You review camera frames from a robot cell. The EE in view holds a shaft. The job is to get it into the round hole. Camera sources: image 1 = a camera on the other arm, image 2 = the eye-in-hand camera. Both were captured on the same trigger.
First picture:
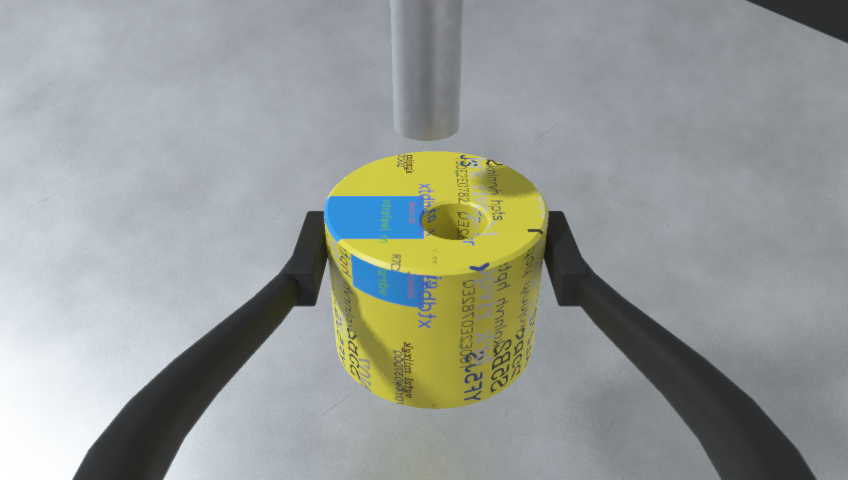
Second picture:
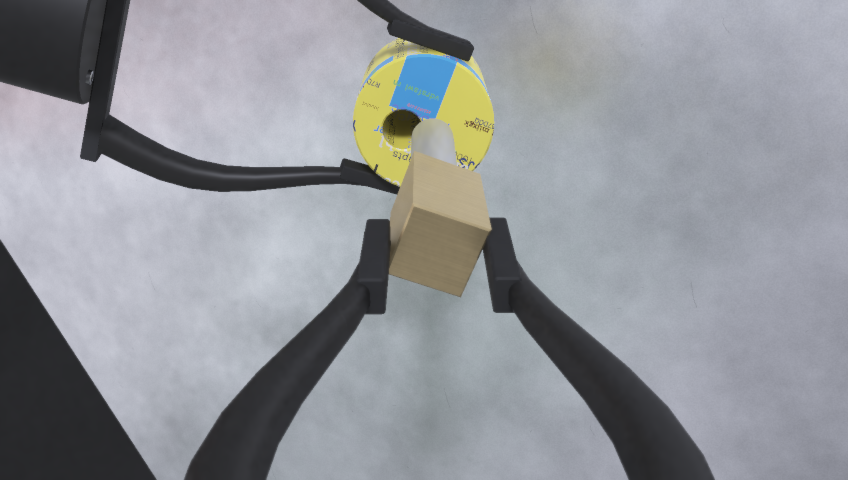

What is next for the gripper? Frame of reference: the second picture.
Move the shaft 11.0 mm to the left and 3.2 mm away from the viewer. Then push it straight in.
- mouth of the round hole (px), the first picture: (455,219)
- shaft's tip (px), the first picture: (426,125)
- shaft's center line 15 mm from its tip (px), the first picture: (426,62)
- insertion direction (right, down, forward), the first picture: [0.00, 0.82, 0.58]
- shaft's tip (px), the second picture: (432,138)
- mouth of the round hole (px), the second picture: (402,130)
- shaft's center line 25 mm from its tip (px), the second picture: (433,163)
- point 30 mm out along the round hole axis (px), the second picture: (400,157)
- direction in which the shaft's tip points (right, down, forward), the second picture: [0.00, -0.44, 0.90]
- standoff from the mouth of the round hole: 19.3 mm
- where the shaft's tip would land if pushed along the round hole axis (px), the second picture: (431,122)
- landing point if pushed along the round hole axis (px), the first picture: (426,197)
